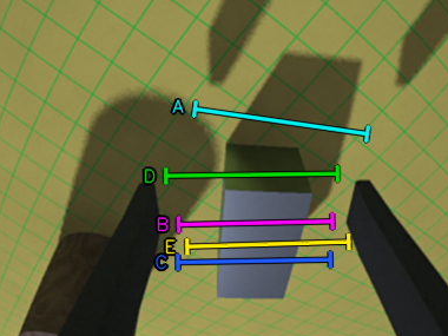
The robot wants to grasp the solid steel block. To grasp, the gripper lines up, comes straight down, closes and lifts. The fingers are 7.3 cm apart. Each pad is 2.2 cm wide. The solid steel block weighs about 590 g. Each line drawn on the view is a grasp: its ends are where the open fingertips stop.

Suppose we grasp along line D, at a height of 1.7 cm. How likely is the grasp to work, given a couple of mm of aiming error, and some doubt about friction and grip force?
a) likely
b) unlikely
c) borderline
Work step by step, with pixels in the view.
Open fingertips: [165, 175] and [337, 173]
Way in: clear.
The fingers overlap it by 1.7 cm from their tips.
Width at the pads: 3.2 cm
Once gripped, the pads press on it head-on.
Weight: about 590 g
Center of mass: [256, 227], 2.9 cm horizontally from the middle of where it's gripped
The pads can hold that.
Answer: a
